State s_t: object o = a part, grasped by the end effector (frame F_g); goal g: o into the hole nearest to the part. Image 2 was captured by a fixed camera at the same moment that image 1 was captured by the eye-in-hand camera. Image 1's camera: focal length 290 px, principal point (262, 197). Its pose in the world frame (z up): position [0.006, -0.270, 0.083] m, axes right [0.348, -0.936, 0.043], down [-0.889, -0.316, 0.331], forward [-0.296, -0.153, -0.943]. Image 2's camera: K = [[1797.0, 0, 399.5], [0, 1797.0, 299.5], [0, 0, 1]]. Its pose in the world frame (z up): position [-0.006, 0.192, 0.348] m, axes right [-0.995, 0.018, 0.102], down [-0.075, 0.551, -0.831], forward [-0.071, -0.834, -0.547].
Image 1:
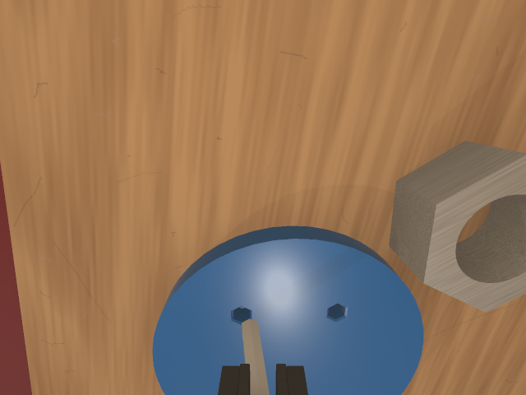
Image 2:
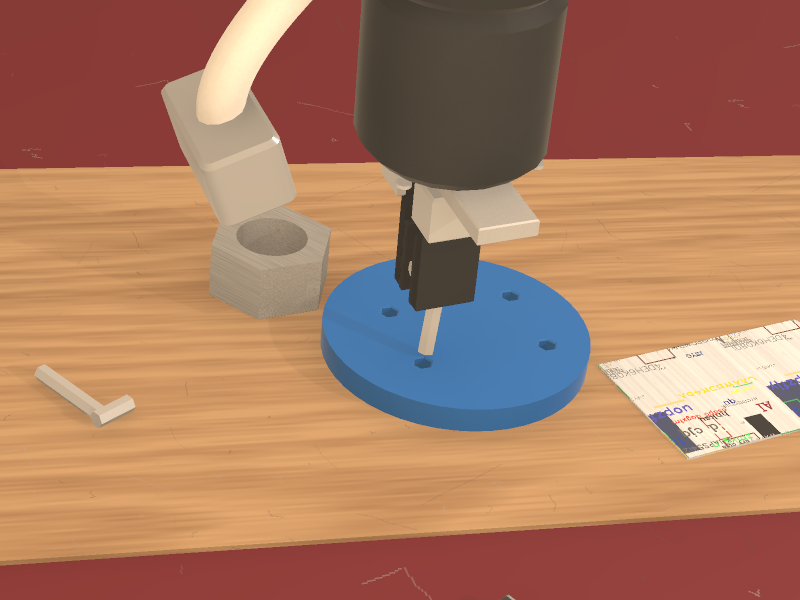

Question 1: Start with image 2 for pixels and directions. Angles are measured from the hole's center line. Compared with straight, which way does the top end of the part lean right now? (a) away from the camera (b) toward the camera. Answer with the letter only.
a

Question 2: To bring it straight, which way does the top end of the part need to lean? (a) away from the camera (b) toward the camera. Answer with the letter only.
b

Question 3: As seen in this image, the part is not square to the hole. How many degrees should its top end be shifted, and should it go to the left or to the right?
3.3 degrees, to the left

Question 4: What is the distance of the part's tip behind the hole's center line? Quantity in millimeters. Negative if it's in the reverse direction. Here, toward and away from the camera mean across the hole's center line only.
3

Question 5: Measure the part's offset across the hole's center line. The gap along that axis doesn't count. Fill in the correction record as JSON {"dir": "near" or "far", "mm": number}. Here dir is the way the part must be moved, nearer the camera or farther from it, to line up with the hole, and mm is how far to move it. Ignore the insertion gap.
{"dir": "near", "mm": 3}
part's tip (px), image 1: (249, 324)
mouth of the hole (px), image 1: (241, 315)
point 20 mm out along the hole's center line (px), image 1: (239, 372)
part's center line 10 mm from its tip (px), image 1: (253, 353)
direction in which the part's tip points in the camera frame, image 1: [-0.15, -0.44, 0.89]
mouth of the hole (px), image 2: (422, 362)
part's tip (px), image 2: (425, 352)
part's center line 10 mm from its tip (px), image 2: (430, 325)
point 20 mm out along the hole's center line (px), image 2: (429, 311)
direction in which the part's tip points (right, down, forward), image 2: [-0.17, 0.89, 0.42]
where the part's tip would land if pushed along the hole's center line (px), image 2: (424, 357)
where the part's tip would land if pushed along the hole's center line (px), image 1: (249, 319)
